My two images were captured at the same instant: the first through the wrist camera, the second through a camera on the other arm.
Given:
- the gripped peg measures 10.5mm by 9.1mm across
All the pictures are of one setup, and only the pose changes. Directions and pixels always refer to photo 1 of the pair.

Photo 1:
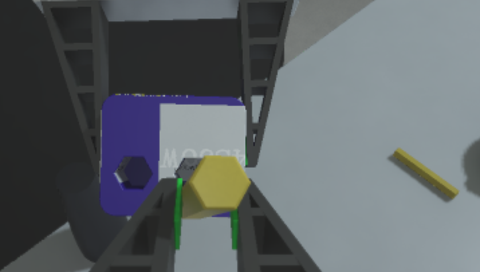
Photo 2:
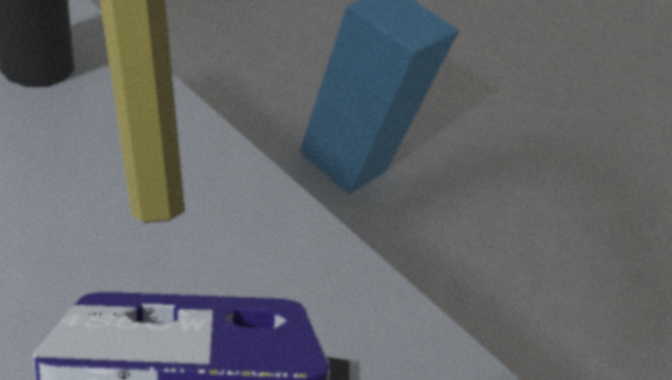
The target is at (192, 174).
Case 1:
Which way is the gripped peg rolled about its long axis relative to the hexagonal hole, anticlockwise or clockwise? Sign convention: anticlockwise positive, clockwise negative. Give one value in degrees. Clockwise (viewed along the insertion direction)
+1.0

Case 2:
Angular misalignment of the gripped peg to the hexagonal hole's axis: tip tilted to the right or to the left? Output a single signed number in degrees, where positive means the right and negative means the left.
-5.9

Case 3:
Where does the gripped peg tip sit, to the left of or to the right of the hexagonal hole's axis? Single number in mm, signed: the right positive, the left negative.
0

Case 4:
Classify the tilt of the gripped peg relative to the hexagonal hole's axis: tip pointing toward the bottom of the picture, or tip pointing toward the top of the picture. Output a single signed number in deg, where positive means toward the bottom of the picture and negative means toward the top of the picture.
+8.8
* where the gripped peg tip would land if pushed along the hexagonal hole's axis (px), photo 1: (192, 197)
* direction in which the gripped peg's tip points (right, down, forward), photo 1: [-0.15, 0.15, 0.98]

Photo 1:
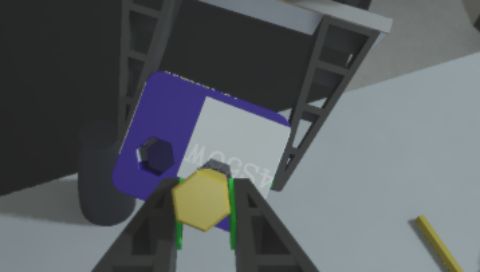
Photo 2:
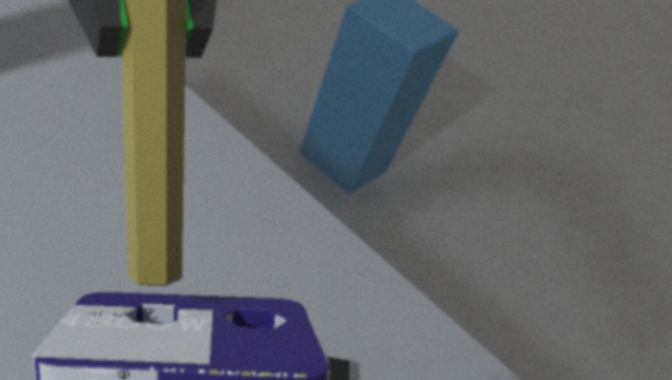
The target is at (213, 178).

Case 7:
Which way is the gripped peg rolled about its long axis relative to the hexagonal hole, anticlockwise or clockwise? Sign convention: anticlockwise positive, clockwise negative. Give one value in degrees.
-1.1

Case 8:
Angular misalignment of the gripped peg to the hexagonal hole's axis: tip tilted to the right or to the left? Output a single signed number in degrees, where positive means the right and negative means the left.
-0.6

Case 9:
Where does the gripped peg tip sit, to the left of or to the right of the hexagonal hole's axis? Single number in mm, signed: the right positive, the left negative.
0

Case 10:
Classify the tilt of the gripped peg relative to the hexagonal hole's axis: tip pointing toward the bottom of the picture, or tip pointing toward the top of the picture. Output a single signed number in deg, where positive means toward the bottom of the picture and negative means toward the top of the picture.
+2.1
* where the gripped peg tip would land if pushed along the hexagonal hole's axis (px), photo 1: (212, 184)
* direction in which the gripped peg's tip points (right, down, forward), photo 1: [-0.01, 0.03, 1.00]

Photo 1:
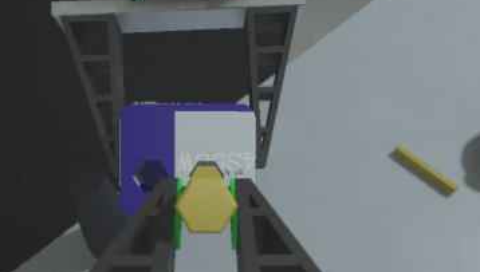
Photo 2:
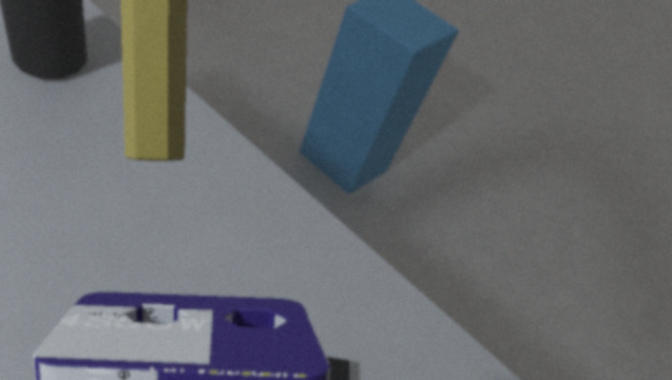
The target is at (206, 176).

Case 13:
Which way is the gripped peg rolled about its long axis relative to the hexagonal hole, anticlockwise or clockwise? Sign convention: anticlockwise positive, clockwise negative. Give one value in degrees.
0.0

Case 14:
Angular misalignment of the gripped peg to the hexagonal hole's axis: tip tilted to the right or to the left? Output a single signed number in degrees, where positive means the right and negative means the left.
0.0

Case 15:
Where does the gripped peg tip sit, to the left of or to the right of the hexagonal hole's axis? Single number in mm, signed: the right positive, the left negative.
0

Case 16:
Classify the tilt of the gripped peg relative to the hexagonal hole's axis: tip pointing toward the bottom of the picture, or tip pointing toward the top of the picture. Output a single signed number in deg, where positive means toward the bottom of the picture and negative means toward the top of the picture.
0.0
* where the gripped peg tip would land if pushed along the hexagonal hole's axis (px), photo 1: (206, 176)
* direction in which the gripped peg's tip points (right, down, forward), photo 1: [-0.05, 0.00, 1.00]
